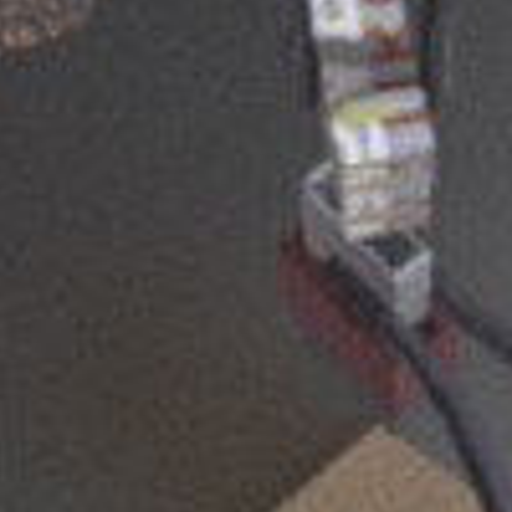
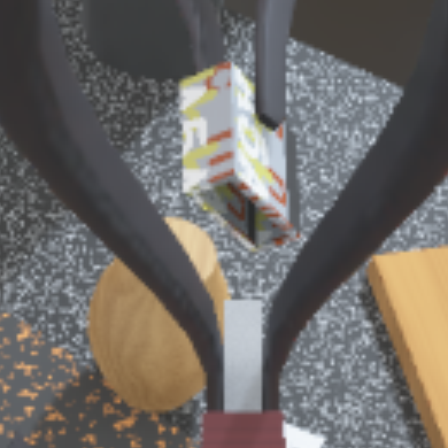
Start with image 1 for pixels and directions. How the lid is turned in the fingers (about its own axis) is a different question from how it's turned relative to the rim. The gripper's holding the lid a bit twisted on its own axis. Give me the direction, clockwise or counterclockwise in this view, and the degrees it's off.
Counterclockwise, 11°

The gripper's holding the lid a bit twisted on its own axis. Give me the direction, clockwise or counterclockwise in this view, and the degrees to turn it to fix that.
Clockwise, 11°

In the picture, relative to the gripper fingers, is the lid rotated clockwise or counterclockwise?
It's rotated counterclockwise.

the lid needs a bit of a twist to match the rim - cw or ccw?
ccw

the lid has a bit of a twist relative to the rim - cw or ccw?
cw

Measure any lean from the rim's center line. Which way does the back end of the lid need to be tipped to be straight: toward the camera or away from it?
The back end needs to be tipped away from the camera.

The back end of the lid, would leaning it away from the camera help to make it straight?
Yes

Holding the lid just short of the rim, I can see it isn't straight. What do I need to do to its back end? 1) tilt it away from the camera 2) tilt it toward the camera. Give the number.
1
